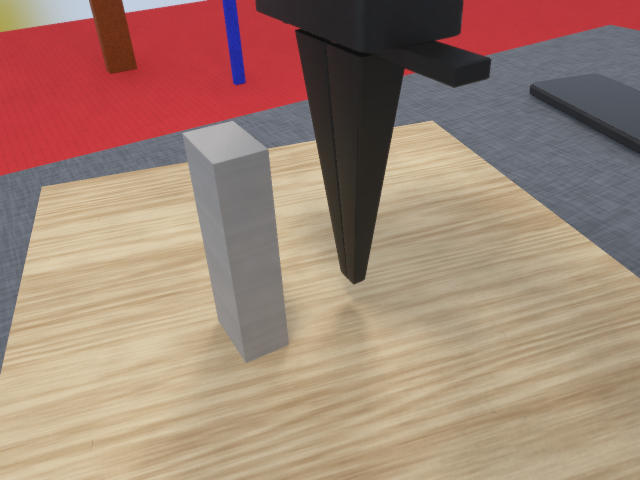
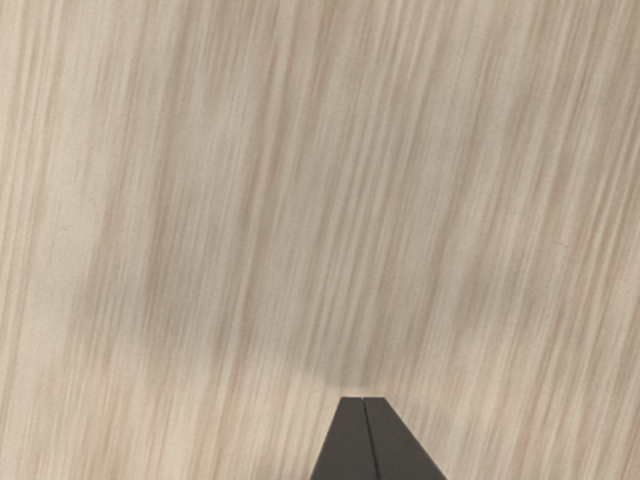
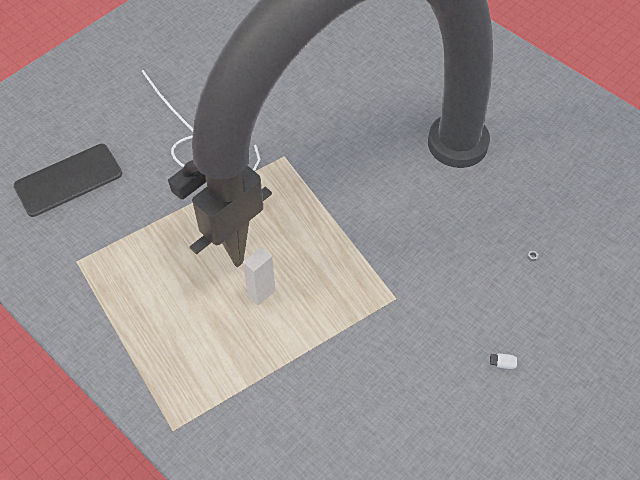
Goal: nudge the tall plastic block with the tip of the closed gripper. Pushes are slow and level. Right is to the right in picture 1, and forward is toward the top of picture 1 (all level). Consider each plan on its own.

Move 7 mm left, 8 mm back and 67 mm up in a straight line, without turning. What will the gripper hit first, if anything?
Nothing

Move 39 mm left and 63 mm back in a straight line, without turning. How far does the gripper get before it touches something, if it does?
About 36 mm

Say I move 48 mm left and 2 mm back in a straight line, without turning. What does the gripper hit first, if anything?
The tall plastic block

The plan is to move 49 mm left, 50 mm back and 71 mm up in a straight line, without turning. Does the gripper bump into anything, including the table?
Yes.
